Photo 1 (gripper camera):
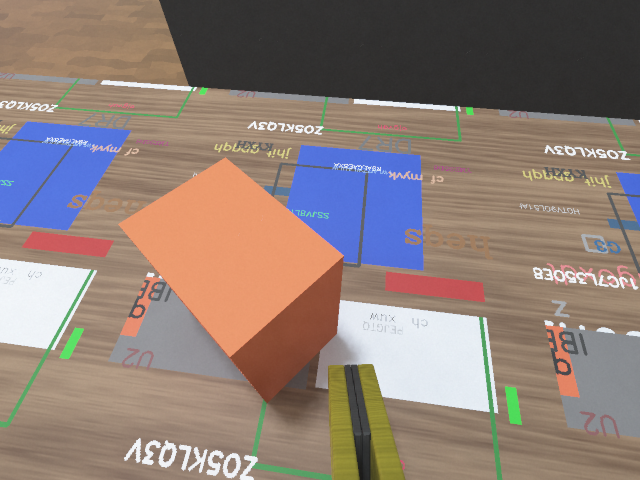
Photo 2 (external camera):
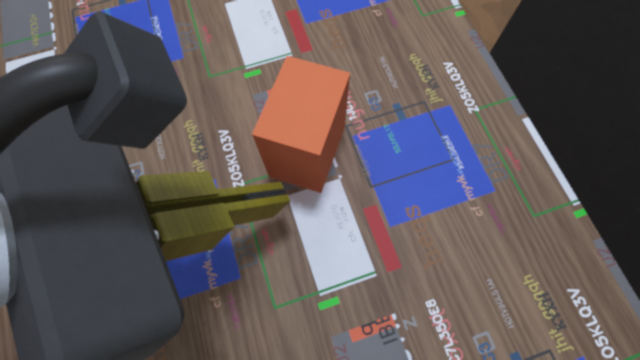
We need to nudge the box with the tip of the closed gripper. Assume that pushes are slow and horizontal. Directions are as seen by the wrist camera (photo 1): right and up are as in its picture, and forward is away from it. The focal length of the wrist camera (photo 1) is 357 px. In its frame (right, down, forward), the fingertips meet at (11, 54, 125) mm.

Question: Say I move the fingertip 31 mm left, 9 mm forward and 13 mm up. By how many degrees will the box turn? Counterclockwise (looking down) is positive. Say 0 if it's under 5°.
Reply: -13

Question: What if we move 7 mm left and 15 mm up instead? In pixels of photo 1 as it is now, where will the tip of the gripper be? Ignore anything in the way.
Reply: (330, 350)

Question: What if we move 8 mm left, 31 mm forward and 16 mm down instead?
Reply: (327, 399)
